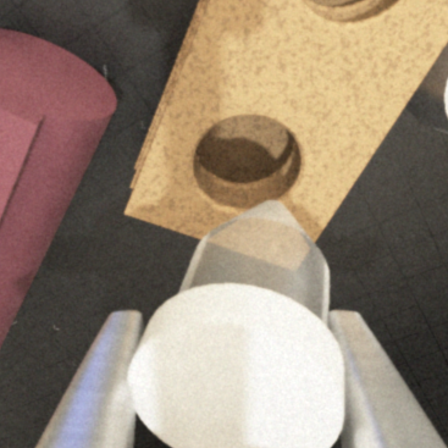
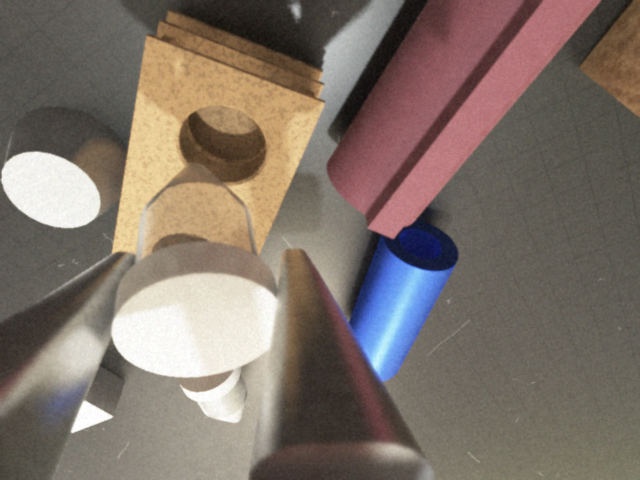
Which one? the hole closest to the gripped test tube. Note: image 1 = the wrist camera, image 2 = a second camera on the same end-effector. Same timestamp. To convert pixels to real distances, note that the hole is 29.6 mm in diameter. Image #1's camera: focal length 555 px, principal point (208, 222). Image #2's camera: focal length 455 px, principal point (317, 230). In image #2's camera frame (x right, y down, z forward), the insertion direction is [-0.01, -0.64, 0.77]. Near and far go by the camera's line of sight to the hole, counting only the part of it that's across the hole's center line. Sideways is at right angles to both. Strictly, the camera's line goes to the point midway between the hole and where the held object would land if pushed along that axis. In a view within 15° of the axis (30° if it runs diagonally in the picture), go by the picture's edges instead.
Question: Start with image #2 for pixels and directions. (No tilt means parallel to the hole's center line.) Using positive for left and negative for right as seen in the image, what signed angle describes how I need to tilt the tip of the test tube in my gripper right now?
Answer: -12°
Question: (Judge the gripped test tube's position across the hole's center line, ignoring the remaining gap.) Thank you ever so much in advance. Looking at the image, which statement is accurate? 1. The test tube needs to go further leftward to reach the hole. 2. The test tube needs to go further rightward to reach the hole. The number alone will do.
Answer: 2
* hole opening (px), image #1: (247, 167)
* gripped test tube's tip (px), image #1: (272, 212)
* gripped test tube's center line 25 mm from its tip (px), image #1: (259, 274)
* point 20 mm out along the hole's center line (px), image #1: (251, 208)
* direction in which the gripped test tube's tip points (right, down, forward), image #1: [0.20, -0.53, 0.82]
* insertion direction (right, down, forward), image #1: [0.00, -0.57, 0.82]
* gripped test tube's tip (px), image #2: (195, 172)
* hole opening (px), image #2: (222, 147)
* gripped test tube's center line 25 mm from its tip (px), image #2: (197, 225)
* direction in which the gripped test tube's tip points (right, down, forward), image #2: [-0.22, -0.65, 0.72]
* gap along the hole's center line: 18.7 mm
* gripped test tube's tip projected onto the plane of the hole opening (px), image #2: (205, 142)
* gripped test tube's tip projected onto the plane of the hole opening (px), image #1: (266, 174)
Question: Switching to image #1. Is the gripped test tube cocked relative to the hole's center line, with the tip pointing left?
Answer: no
